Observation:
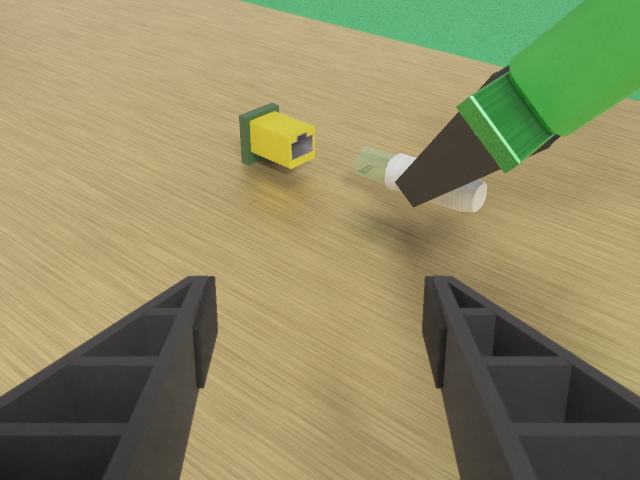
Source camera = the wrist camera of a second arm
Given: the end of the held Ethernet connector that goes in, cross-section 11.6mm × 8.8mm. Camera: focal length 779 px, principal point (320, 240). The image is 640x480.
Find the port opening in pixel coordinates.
(302, 147)

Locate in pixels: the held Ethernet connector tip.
(361, 160)

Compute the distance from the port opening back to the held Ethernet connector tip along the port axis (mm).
28.2

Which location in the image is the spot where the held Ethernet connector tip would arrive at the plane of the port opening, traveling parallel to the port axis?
(310, 140)

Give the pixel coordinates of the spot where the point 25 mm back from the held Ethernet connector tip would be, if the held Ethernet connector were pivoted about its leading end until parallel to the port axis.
(411, 179)

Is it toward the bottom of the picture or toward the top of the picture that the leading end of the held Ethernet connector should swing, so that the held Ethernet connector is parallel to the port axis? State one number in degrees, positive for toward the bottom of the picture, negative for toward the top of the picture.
-3.4

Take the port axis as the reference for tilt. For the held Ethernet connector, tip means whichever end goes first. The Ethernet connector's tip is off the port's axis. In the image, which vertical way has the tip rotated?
Down

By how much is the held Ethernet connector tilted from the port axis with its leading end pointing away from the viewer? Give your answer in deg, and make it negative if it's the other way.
-5.3

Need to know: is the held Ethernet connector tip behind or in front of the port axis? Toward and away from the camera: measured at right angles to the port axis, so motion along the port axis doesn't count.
Behind

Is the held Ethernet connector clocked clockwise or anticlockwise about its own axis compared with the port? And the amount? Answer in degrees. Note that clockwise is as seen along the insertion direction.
0.0°
